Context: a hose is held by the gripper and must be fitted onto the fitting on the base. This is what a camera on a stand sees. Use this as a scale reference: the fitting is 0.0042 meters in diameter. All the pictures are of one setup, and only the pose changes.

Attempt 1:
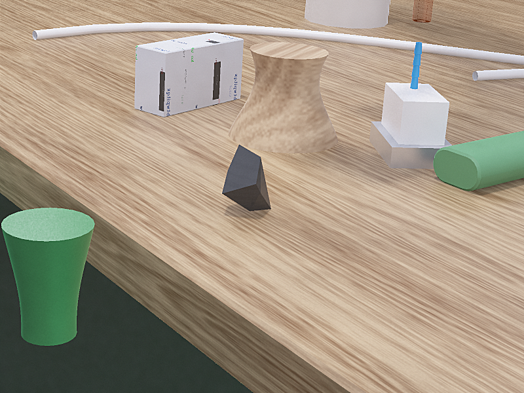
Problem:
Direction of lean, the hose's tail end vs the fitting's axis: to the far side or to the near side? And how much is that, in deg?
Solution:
0.0°
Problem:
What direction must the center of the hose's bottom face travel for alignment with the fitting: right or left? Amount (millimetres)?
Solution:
0 mm
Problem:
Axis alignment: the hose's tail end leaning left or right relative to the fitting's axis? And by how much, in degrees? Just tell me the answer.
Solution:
0.0°
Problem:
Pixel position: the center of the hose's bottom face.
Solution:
(421, 20)
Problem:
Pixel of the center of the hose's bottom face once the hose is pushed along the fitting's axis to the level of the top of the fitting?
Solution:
(419, 42)

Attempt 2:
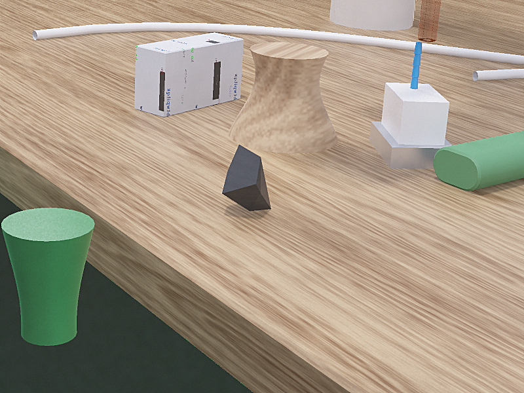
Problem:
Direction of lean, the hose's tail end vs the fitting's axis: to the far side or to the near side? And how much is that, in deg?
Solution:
0.0°
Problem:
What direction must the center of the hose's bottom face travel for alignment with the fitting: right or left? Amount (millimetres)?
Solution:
left, 4 mm
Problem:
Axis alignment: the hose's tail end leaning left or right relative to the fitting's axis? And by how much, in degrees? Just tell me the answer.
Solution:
0.0°
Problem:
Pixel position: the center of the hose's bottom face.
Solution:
(427, 40)
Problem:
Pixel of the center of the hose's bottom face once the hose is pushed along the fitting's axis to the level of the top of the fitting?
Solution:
(426, 43)

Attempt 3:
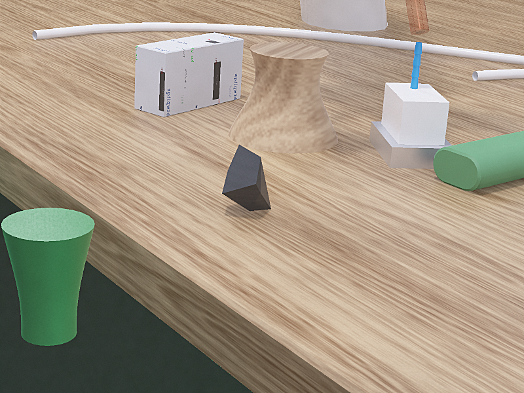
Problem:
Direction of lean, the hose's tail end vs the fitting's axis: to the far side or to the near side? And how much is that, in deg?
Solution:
far side, 25.5°
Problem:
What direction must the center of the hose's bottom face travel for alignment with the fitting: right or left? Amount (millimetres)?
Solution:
0 mm
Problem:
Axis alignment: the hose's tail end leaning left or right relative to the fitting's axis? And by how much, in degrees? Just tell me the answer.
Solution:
left, 14.9°
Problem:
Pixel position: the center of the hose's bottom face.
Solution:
(420, 32)
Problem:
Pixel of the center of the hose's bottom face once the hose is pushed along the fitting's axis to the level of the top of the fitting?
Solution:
(418, 42)

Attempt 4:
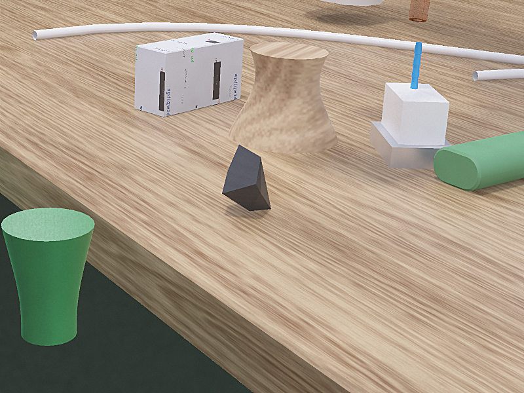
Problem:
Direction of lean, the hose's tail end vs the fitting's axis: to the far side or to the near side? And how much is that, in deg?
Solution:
near side, 1.1°
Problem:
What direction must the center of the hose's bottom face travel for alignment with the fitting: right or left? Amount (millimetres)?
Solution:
right, 2 mm
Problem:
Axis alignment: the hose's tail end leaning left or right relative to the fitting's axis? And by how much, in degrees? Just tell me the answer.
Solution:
right, 1.9°
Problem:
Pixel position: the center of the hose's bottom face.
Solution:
(417, 20)
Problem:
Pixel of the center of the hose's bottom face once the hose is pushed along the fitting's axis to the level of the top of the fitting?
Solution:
(415, 42)

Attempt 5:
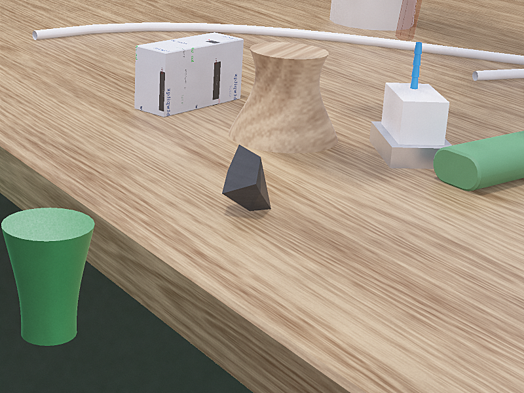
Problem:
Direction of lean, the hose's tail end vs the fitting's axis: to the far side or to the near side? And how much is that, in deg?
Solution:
near side, 11.9°
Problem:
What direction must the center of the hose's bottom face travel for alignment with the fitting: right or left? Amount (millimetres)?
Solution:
right, 8 mm
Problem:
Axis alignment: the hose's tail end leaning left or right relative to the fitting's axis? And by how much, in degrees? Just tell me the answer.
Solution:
right, 5.9°
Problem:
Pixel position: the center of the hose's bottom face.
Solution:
(404, 37)
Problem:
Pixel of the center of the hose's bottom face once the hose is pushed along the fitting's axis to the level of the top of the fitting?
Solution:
(404, 39)

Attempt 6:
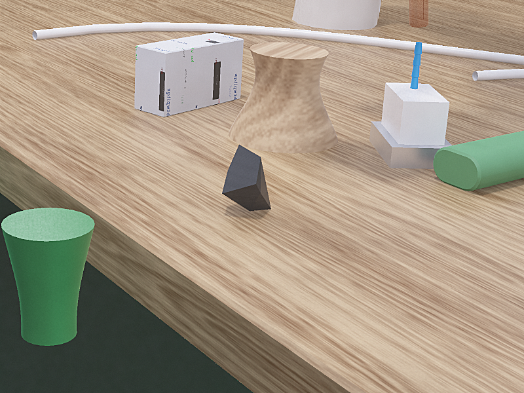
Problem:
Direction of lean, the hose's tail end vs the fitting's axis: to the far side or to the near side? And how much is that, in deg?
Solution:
near side, 8.5°
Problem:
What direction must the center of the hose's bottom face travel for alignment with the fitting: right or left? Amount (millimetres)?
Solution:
right, 1 mm
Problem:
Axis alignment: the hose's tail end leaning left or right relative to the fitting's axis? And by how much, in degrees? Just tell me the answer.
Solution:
left, 5.9°
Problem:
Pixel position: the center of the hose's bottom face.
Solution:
(418, 24)
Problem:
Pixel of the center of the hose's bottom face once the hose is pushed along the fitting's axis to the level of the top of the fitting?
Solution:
(416, 42)
